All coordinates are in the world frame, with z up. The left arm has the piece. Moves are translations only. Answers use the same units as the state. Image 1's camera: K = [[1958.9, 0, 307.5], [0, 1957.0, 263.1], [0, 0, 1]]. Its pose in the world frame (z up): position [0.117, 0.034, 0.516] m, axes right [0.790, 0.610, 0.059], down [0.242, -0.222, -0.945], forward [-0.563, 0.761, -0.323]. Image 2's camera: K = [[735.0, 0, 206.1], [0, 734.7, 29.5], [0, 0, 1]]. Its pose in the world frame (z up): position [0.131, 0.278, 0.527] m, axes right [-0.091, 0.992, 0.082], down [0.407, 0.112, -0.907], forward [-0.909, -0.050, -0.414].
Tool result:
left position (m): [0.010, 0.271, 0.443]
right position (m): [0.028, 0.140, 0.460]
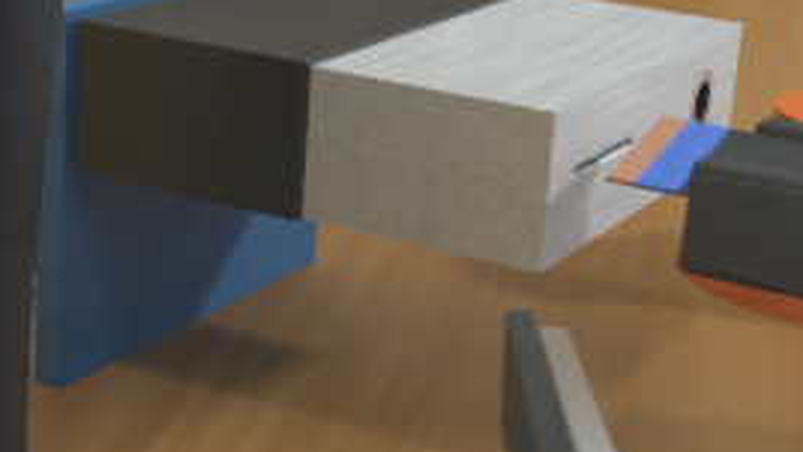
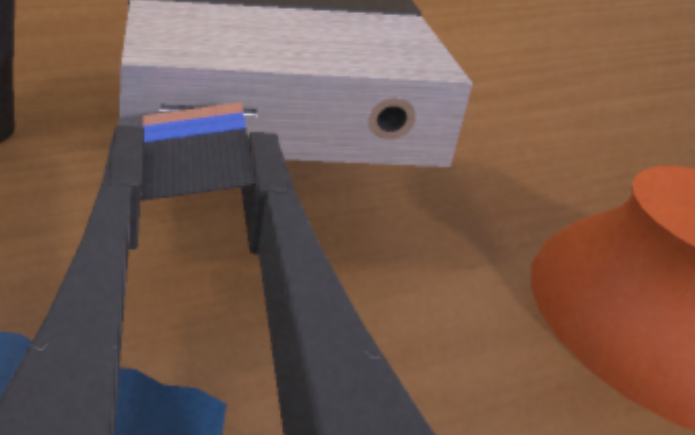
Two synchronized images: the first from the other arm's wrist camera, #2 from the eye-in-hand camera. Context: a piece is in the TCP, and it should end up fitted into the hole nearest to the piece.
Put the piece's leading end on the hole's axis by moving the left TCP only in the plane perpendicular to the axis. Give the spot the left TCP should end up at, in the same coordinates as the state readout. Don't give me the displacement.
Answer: [0.009, 0.275, 0.440]
